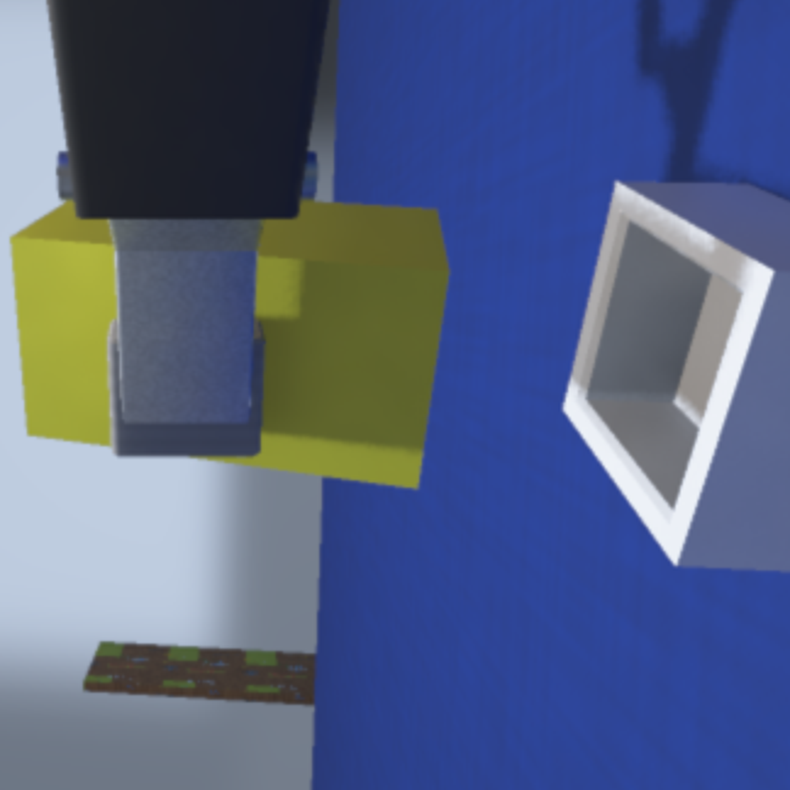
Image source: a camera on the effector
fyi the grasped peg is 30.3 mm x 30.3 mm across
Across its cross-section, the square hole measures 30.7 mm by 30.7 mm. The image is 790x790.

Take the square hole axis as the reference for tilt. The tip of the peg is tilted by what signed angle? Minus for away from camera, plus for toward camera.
+9°

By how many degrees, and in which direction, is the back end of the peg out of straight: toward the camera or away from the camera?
9°, away from the camera

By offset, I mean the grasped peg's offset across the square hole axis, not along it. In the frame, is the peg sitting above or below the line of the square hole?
Above

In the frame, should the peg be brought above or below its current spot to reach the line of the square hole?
Below

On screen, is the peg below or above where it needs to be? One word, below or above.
above

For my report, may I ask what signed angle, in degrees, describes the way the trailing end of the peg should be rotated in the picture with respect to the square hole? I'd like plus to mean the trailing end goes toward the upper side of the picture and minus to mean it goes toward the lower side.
-4°

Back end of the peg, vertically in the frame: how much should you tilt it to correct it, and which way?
4°, down

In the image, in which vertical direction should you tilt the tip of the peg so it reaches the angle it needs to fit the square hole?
Up
